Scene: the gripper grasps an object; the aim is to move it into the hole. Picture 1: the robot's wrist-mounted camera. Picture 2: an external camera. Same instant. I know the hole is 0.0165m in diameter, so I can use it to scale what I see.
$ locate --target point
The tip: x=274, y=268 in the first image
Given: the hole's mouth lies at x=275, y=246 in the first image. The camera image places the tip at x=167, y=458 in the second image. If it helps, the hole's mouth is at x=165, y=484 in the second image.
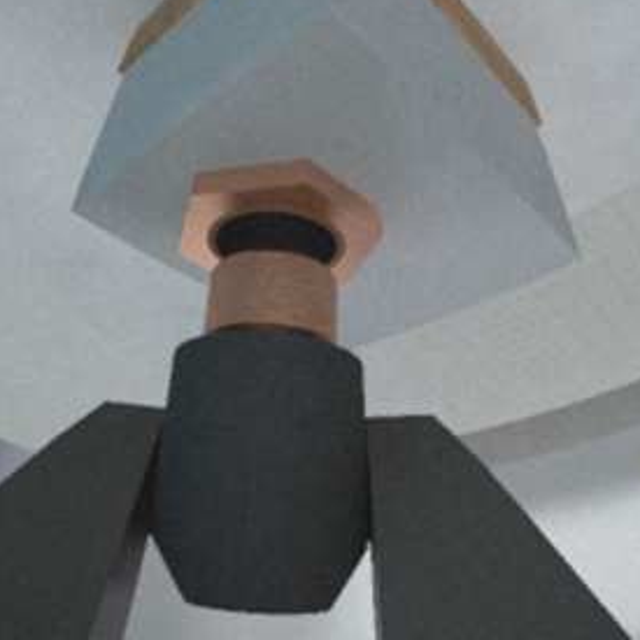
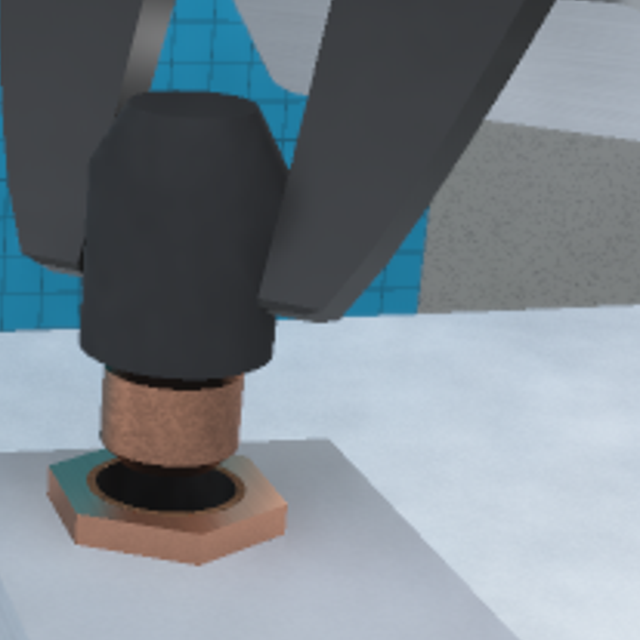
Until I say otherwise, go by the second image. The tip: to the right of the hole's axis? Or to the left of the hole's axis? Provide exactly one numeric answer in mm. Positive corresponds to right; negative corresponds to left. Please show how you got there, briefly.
Tip at x=167, y=458, hole at x=165, y=484
Gap along the axis ≈ 3.3 mm
Pushed straight in, it lands at x=165, y=484
Its miss has a component of 0.2 px left
Scale that way ≈ 8.6 px/mm
Offset = 0.2 / 8.6 = 0.0 mm
Final answer: 0.0
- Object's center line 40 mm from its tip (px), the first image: x=257, y=588
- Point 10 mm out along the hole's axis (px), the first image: x=271, y=313
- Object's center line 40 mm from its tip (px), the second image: x=191, y=124
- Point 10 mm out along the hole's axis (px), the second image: x=171, y=405
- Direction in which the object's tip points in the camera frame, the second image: [-0.02, 0.94, 0.35]
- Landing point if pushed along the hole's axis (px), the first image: x=275, y=246
